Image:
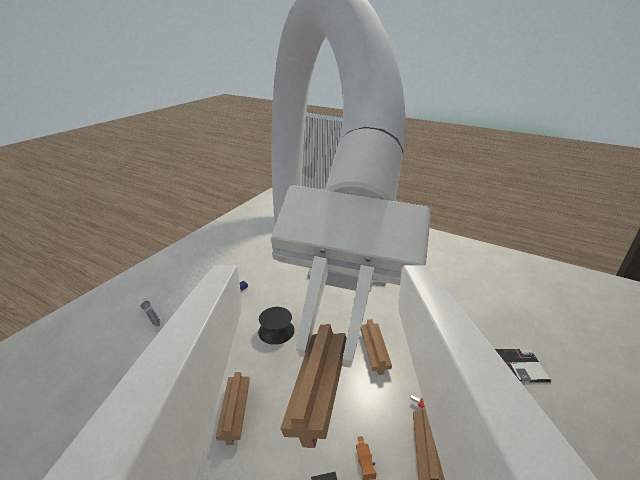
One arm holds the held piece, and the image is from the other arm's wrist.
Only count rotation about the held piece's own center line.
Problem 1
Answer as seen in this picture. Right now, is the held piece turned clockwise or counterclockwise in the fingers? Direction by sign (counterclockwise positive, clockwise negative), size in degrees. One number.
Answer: 19

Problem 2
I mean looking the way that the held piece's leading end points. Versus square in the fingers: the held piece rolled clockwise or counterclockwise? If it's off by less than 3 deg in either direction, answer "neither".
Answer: clockwise
